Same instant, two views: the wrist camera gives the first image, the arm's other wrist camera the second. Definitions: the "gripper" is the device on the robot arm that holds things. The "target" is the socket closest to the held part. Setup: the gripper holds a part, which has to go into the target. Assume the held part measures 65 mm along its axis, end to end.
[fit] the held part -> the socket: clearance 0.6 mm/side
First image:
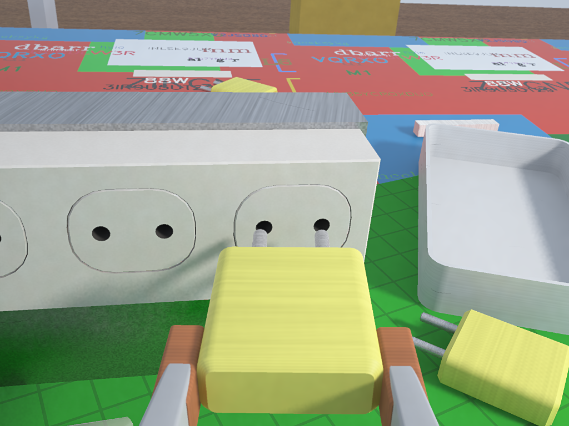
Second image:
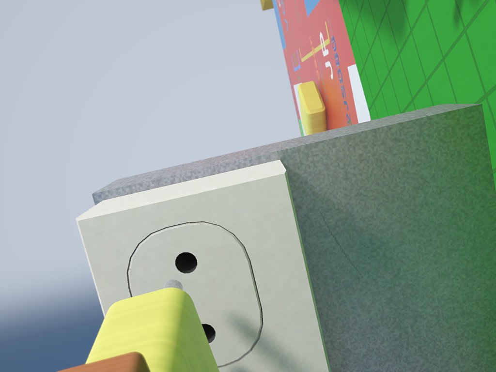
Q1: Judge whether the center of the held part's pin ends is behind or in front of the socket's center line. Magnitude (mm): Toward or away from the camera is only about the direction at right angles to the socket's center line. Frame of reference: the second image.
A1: behind, 2.8 mm

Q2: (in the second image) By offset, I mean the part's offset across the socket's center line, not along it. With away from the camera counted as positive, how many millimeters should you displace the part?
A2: -2.8 mm

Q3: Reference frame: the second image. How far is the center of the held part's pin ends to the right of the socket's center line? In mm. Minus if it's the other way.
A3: -0.6

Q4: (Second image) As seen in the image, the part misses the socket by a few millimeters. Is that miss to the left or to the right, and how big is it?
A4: To the left, 0.6 mm

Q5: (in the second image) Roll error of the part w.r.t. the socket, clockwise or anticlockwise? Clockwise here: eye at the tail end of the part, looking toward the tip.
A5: anticlockwise

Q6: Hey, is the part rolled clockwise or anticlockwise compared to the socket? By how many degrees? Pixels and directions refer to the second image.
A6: anticlockwise, 3°

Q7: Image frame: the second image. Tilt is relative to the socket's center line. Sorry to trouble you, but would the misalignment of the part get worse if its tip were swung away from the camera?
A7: No

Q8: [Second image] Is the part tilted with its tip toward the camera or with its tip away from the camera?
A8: It's tilted 10° with its tip toward the camera.

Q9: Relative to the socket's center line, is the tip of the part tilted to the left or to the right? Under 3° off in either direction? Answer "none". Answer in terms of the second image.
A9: left

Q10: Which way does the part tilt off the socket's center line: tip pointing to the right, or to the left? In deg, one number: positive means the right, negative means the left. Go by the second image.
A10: -4
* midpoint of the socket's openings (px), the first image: (293,226)
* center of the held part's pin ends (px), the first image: (290,234)
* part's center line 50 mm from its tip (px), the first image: (290,346)
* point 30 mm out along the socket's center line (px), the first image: (311,283)
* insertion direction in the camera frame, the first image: [-0.16, -0.52, 0.84]
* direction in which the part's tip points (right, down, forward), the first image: [0.01, -0.50, 0.87]
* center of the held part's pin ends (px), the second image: (186,320)
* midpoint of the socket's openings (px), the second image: (195,298)
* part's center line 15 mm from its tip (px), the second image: (180,362)
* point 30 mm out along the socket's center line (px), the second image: (180,357)
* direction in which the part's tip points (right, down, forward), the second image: [-0.02, -0.33, 0.94]
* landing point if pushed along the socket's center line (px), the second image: (190,308)
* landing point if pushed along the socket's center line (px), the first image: (287,221)

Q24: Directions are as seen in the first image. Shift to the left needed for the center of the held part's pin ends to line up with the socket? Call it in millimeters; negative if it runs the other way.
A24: -1.4

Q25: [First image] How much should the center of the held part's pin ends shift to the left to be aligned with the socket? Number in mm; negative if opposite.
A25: -1.4

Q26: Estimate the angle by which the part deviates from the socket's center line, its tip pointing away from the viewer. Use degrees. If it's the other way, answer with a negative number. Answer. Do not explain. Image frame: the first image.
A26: 4

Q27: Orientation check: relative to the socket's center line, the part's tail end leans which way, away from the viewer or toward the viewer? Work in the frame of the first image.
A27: toward

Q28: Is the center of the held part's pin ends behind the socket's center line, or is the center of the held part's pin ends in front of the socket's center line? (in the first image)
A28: in front

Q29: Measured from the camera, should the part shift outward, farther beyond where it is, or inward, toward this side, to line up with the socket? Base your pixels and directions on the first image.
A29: Outward
